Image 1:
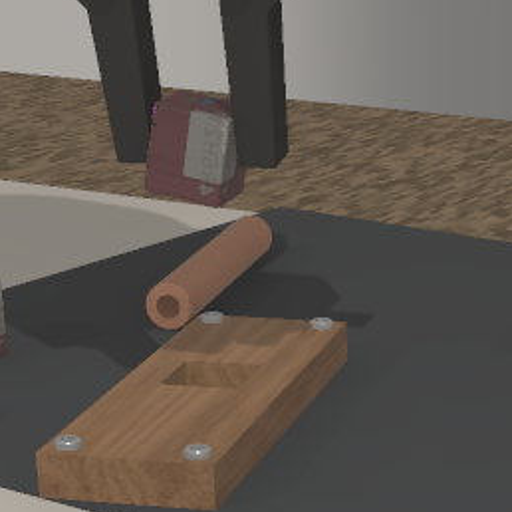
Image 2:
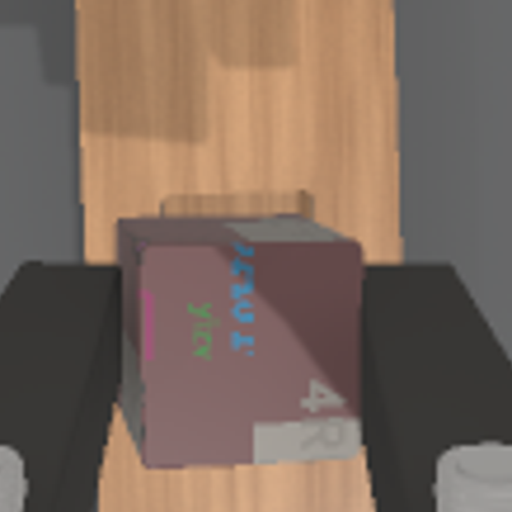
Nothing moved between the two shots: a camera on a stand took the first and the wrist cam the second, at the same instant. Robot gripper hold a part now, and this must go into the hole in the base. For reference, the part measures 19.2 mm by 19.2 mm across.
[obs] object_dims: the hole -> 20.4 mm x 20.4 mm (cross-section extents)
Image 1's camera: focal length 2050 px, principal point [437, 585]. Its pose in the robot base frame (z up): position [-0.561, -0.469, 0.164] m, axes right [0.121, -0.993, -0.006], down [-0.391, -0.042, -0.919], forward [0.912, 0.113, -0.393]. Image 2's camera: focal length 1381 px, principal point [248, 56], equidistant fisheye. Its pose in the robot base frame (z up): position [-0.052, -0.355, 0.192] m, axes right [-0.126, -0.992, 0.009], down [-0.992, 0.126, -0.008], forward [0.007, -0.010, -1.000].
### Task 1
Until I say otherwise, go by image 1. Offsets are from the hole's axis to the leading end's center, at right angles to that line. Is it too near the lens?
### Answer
No

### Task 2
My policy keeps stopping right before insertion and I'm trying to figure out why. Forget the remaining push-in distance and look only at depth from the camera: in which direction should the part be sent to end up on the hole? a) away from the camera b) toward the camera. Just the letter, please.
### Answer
b

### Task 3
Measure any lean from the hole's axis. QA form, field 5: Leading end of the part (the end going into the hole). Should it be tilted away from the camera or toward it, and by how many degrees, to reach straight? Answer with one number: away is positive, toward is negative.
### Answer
-4.0°

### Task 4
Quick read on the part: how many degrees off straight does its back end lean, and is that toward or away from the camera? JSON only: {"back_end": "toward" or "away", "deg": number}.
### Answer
{"back_end": "toward", "deg": 4.0}

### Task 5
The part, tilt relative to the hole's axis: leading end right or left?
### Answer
left

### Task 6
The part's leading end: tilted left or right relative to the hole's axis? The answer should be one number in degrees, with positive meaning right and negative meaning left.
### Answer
-9.8

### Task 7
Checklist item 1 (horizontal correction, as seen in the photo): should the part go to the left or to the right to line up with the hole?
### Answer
Right

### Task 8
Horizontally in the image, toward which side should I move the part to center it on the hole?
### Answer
The right.
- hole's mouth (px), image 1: [211, 374]
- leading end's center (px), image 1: [194, 191]
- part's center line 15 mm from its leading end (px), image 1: [201, 130]
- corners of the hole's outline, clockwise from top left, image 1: [159, 384], [185, 360], [261, 364], [237, 388]
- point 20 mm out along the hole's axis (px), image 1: [207, 296]
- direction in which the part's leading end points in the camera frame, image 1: [-0.17, 0.89, 0.43]
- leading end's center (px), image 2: [211, 312]
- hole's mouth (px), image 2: [239, 270]
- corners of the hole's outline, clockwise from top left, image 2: [159, 195], [314, 190], [319, 343], [166, 348]
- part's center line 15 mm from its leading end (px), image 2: [239, 341]
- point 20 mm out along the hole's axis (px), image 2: [240, 294]
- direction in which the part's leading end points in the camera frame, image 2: [-0.19, 0.00, 0.98]
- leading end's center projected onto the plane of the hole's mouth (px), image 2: [217, 251]
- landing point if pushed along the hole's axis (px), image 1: [203, 370]

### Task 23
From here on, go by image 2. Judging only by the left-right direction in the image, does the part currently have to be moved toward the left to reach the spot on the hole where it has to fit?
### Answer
No

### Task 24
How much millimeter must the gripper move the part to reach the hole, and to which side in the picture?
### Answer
2.9 mm to the right
